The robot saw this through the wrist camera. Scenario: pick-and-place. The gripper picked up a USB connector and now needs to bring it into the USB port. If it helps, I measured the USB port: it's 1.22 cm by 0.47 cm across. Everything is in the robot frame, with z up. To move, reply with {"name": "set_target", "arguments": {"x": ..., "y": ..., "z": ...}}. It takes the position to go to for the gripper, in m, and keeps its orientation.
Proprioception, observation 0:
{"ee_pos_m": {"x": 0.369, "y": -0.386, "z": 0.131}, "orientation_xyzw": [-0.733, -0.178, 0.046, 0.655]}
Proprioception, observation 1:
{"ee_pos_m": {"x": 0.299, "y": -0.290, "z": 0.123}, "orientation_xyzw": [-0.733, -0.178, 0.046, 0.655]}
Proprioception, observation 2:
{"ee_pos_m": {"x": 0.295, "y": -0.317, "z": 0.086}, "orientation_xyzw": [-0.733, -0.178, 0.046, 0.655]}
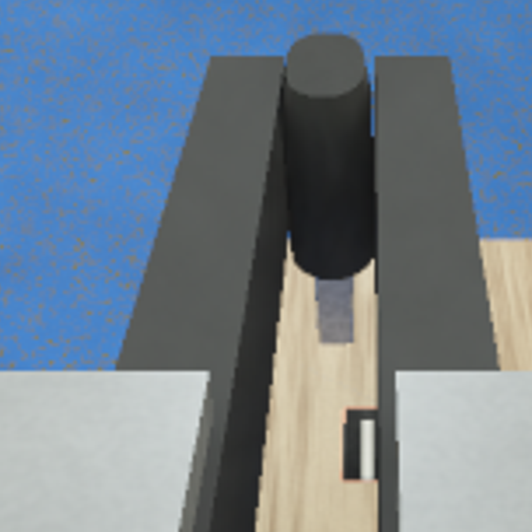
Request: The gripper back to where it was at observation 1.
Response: {"name": "set_target", "arguments": {"x": 0.299, "y": -0.290, "z": 0.123}}
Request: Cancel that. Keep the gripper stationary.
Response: {"name": "set_target", "arguments": {"x": 0.295, "y": -0.317, "z": 0.086}}
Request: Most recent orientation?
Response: [-0.733, -0.178, 0.046, 0.655]
